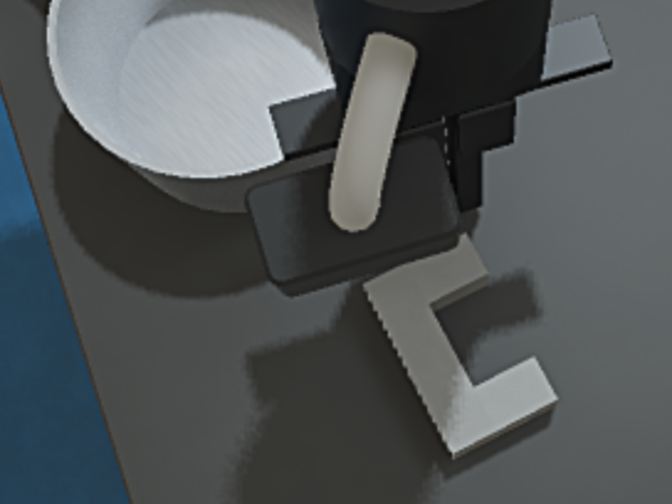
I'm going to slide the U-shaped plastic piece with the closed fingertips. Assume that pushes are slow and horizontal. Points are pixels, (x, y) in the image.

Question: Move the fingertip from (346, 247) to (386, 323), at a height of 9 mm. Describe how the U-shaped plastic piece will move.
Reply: It slides, and turns counterclockwise by about 5° (seen from above).
